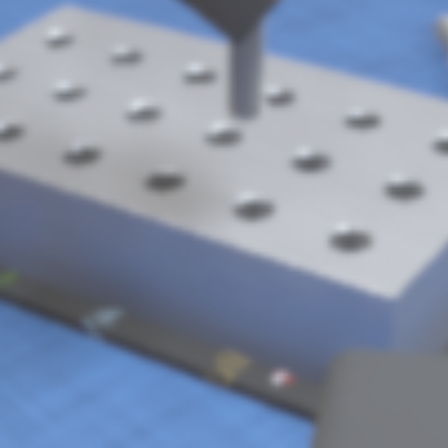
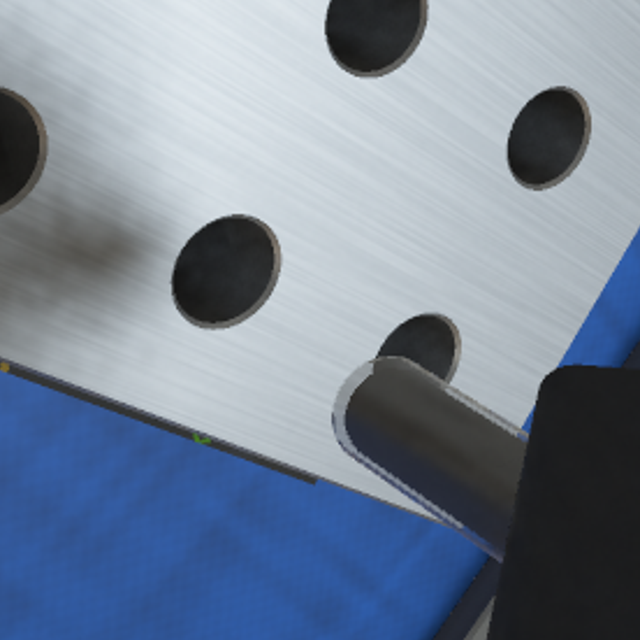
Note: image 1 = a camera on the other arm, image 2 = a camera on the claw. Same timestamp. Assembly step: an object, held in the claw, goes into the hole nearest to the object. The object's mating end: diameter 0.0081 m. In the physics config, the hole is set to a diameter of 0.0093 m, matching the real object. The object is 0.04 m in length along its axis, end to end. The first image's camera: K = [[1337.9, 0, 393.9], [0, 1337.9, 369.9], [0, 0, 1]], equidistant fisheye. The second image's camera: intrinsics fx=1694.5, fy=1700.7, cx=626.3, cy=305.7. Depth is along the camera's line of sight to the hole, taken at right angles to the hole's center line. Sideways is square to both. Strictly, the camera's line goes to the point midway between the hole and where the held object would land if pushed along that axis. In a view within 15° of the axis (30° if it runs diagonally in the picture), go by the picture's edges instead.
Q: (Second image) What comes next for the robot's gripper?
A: Tilt the object's rear end 2 deg down in the image, pivoting on its tip. Move the object 1 mm up in the image. Then guide it straight in.
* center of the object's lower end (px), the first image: x=245, y=116
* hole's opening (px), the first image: x=253, y=208
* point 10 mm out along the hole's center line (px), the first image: x=252, y=168
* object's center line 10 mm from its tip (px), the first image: x=246, y=72
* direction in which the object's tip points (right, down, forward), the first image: [-0.07, 0.80, 0.60]
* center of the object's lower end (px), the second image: x=373, y=403
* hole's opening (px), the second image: x=227, y=272
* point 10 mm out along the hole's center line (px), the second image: x=293, y=320
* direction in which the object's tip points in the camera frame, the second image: [-0.69, -0.36, 0.63]
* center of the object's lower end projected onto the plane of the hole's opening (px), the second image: x=214, y=284
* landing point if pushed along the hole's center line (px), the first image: x=247, y=210
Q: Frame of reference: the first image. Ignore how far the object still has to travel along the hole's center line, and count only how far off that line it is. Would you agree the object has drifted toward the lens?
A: Yes
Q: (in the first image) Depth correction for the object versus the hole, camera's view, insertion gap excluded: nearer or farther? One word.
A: farther
